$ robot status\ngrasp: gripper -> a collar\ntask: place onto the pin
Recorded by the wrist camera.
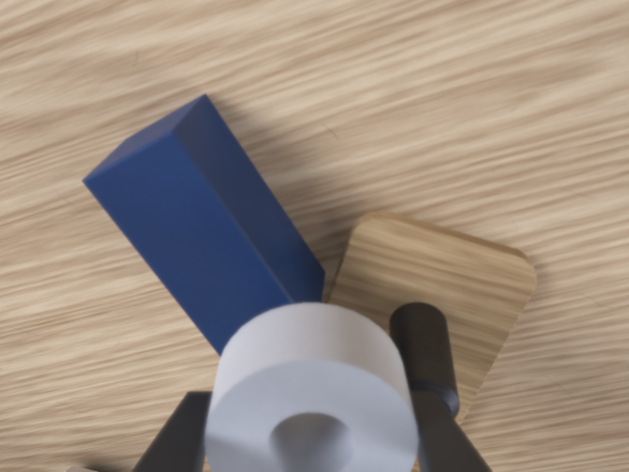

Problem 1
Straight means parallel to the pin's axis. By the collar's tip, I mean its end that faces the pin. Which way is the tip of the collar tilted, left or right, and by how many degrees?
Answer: Left, 7 degrees
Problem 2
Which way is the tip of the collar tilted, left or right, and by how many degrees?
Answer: Left, 7 degrees
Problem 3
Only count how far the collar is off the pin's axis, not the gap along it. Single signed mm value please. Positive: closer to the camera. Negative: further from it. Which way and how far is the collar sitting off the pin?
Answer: 13.5
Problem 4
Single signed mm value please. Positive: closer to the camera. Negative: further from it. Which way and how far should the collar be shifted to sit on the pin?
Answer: -13.5
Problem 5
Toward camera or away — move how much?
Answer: 13.5 mm away from the camera.
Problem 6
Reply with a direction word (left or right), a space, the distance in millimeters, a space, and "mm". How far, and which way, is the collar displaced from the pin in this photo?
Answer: left 24.1 mm
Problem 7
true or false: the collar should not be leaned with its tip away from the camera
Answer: true
